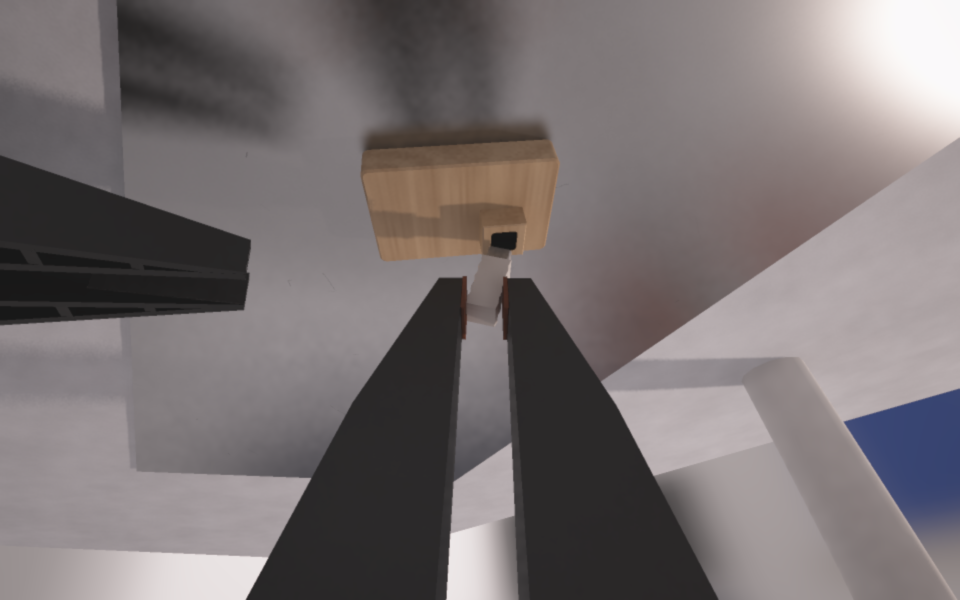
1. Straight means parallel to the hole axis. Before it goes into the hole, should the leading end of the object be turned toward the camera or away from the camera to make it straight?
toward
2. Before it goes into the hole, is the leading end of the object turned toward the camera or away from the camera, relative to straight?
away
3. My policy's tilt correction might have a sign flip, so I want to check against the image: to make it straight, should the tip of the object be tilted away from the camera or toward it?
The tip should be tilted toward the camera.
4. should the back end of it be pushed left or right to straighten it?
right
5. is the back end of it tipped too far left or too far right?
left
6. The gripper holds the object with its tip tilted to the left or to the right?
The tip is tilted to the right.
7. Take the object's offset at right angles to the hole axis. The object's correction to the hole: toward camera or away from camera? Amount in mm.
Toward camera, 3.6 mm.
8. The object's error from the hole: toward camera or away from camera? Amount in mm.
Away from camera, 3.6 mm.
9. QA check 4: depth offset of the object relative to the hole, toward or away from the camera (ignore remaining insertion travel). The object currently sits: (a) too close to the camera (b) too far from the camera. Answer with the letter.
b
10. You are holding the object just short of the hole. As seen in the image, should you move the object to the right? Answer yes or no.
Yes
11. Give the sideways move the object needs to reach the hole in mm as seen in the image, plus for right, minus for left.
+2.4 mm
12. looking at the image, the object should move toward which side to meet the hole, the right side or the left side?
the right side
